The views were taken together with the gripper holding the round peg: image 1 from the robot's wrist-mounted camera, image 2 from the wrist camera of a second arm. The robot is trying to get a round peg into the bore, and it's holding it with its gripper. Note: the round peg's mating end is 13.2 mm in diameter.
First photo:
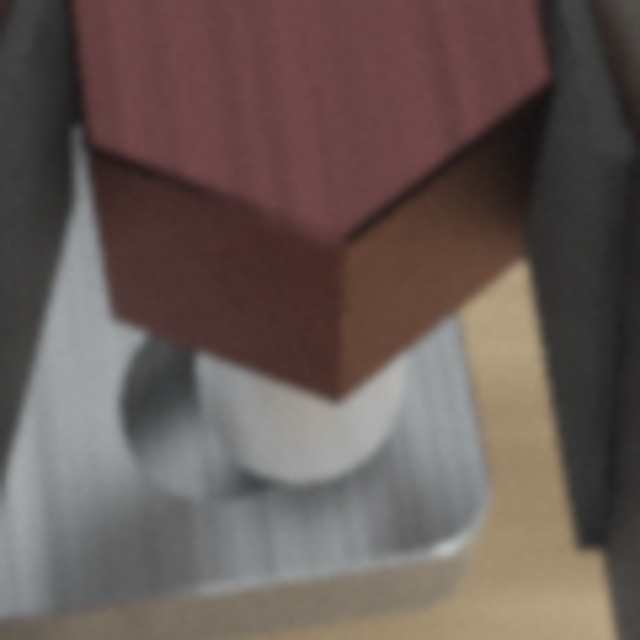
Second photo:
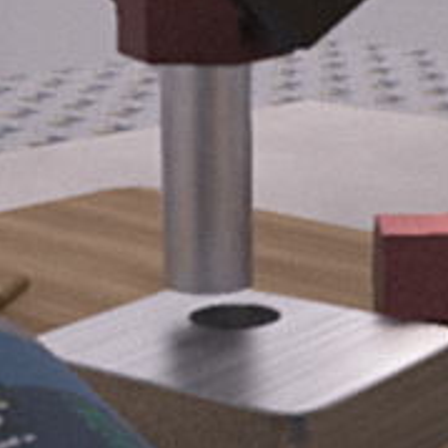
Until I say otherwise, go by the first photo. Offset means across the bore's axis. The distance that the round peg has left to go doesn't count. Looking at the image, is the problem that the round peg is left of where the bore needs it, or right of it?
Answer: It's right of it.
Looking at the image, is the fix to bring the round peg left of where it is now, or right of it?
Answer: The fix is to bring it left.
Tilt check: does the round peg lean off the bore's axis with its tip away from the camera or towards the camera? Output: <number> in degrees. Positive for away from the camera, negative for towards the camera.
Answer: 0
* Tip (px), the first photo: (300,382)
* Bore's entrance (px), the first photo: (219,401)
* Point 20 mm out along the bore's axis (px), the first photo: (215,293)
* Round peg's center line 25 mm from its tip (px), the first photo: (301,237)
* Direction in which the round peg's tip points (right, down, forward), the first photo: [-0.03, 0.53, 0.85]
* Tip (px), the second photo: (208,282)
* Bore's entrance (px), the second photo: (234,315)
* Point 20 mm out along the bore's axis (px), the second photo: (231,177)
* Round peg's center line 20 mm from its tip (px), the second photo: (206,146)
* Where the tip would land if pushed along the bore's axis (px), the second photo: (209,308)
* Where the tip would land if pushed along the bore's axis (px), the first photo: (299,401)
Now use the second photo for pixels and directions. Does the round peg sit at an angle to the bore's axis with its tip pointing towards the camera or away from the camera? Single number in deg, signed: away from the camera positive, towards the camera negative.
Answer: 1
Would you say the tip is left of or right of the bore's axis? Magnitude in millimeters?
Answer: 3.7 mm left
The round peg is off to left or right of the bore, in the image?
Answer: Left
